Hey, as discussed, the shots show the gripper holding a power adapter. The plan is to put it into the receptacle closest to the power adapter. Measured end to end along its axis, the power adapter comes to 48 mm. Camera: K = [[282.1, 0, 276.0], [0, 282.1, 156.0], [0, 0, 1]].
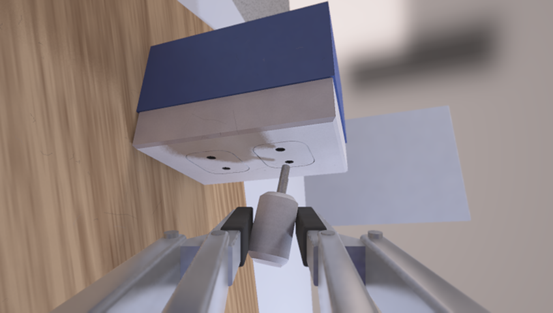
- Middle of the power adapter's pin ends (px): (285, 172)
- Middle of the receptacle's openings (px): (285, 156)
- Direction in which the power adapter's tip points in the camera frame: [0.20, -0.90, 0.40]
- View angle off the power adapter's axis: 69°
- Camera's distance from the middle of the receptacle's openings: 15.9 cm
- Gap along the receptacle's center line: 9.6 mm
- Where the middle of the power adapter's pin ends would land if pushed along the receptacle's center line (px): (285, 156)

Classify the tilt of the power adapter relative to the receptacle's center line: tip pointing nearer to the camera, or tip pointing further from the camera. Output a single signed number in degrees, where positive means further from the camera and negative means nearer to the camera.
2

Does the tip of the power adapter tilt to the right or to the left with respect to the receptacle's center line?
Right

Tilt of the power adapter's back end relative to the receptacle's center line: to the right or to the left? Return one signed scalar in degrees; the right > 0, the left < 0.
-11

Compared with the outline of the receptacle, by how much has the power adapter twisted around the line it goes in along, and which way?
Clockwise, 17°.
